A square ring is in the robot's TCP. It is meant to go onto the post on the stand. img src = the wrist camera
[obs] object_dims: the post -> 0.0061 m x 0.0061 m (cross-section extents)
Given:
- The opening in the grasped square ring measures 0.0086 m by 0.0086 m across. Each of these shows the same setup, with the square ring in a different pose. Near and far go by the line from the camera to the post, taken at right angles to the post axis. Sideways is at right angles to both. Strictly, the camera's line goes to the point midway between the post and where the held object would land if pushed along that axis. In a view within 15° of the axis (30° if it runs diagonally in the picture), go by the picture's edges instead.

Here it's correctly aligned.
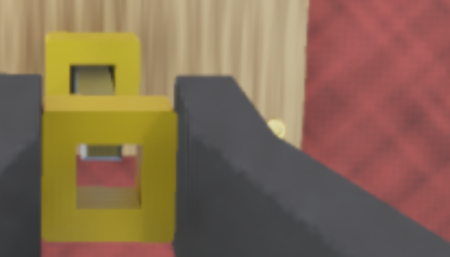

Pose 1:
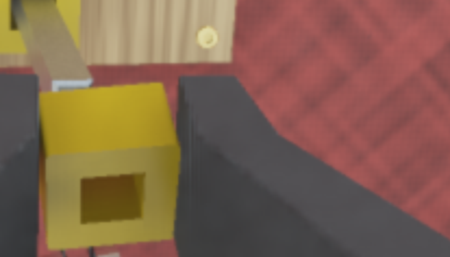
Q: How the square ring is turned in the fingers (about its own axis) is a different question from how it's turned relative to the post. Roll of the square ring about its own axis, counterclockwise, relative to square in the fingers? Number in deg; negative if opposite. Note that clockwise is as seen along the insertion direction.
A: 1

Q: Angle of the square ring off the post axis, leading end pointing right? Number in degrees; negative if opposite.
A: 8

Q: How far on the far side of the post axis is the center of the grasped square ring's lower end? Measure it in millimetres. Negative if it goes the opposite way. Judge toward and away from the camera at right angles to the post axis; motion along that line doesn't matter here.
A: 1

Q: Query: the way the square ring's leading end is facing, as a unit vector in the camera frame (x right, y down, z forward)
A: [-0.10, -0.67, 0.74]

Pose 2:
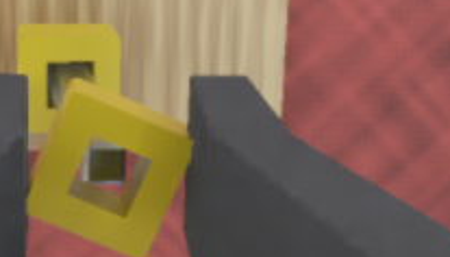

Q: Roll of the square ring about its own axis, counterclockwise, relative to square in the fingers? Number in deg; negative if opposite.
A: -23

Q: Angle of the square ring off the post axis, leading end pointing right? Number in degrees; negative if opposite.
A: 3

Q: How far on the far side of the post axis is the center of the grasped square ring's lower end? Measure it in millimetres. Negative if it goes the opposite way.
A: -1

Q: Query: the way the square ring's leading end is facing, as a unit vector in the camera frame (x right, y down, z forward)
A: [0.02, -0.20, 0.98]

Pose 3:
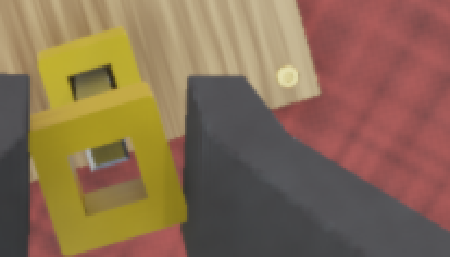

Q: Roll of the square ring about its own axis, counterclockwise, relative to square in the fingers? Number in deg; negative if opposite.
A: 18

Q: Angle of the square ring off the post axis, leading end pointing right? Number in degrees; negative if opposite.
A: 0

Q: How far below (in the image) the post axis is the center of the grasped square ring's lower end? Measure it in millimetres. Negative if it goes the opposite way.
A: -1

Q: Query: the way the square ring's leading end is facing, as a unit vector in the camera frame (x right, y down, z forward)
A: [0.02, -0.20, 0.98]

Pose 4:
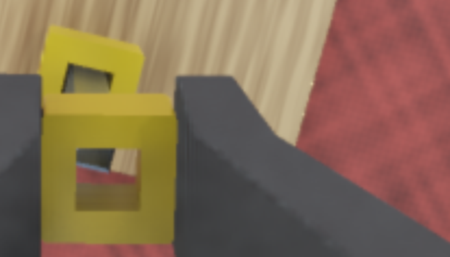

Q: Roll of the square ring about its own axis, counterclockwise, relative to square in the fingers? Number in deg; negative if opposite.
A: 0

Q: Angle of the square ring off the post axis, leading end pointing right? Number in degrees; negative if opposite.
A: 1

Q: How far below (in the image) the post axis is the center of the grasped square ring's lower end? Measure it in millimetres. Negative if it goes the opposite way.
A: 1

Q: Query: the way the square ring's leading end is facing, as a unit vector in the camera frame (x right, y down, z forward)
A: [0.03, -0.26, 0.96]
